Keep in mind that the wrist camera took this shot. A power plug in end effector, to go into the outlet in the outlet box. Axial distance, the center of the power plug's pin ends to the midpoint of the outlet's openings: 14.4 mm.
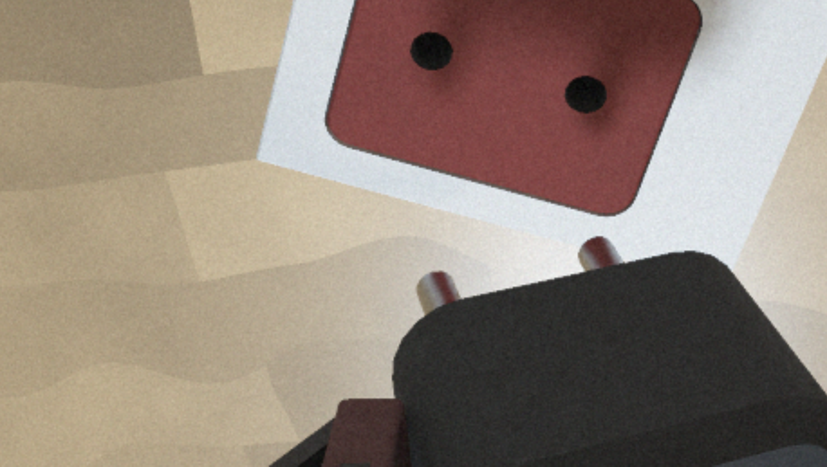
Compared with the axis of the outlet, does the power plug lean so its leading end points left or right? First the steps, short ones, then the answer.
Leading end at [515, 267]
30 mm back along its center line: [602, 438]
If it were straight, that would be at [497, 454]
The difference has a component of 103.3 px right
At about 10.65 px/mm, that's 103.3 / 10.65 = 9.7 mm
Its rear end leans asin(9.7 / 30) = 19° that way, so its leading end points left
=> left

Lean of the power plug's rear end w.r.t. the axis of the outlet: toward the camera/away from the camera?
toward

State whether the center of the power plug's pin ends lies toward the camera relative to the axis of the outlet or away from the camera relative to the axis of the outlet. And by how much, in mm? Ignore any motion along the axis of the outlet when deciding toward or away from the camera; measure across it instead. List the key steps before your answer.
Leading end at [515, 267], outlet at [509, 73]
Gap along the axis ≈ 14.4 mm
Pushed straight in, it lands at [522, 199]
Its miss has a component of 123.9 px away from the camera
Scale that way ≈ 7.17 px/mm
Offset = 123.9 / 7.17 = 17.3 mm
=> away, 17.3 mm

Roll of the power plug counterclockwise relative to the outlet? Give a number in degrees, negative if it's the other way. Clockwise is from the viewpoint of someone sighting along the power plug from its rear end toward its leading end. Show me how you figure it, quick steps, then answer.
Across its leading end, its midline runs from [416, 289] to [611, 246]
Matched to the outlet, that would run from [418, 259] to [606, 275]
So it's rolled about 19° counterclockwise
=> +19
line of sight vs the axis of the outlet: 27°
